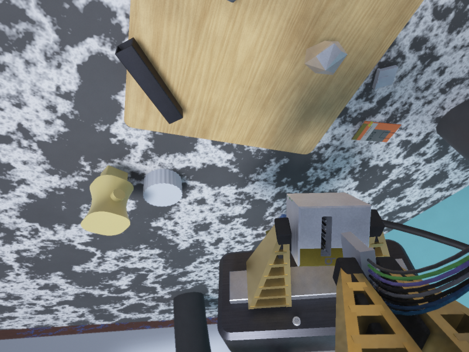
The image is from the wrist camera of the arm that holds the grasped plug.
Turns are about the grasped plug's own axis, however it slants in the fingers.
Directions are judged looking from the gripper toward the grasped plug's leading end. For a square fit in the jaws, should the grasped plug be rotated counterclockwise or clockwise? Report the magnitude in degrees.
Clockwise, 9 deg
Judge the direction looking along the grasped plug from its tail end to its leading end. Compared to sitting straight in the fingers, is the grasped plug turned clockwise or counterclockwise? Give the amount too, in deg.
Counterclockwise, 9 deg
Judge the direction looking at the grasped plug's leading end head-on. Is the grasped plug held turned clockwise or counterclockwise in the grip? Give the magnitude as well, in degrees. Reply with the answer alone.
Clockwise, 9 deg
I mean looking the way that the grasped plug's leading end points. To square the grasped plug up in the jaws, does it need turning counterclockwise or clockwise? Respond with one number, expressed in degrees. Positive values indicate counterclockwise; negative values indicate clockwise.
-9
